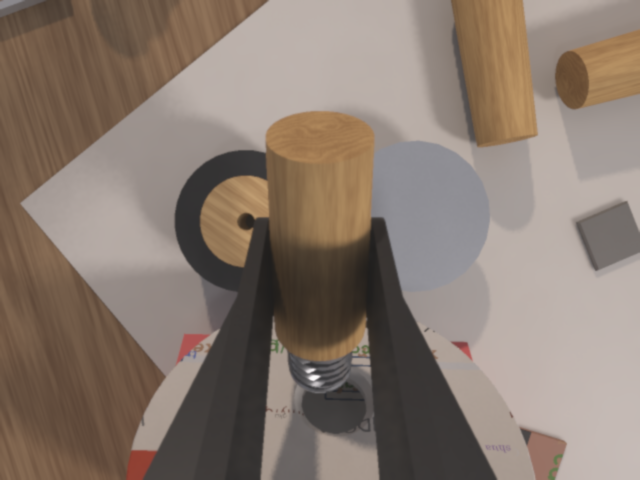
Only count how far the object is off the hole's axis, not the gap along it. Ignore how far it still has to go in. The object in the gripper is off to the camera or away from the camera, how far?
Away from the camera, 3.2 mm.

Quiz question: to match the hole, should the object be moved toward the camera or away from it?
Toward it

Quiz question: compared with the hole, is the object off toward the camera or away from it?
Away from it

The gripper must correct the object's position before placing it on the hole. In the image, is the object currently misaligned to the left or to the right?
To the left

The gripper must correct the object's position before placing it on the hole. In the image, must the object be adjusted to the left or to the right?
To the right

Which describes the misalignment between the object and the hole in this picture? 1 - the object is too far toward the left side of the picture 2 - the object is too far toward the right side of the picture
1

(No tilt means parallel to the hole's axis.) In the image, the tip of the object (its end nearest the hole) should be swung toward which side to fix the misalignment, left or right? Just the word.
left

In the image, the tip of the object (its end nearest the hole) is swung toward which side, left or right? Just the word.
right
